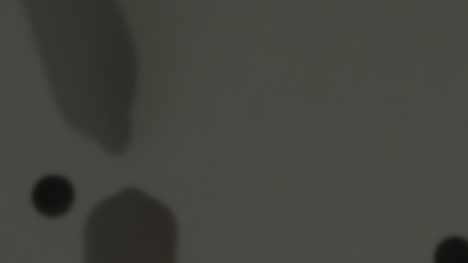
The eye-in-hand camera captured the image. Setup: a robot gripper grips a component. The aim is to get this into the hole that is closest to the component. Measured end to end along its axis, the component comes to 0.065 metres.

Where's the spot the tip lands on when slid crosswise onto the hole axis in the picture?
(52, 205)
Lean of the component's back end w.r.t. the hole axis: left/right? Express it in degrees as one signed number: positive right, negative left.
-3
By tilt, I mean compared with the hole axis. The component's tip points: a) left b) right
b
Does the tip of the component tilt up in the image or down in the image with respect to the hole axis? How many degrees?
up, 22 degrees
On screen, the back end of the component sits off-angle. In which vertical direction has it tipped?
Down
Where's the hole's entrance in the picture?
(53, 196)
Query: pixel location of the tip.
(131, 203)
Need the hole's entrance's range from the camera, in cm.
15.6 cm
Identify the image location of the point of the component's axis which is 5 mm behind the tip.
(130, 234)
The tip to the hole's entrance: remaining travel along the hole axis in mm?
Unclear from nearly end-on: roughly 0 to 14 mm. A look from the side would settle it.
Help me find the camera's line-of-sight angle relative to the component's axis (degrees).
35 degrees
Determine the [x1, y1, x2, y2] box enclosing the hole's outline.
[31, 174, 75, 218]
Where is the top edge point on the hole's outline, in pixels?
(53, 174)
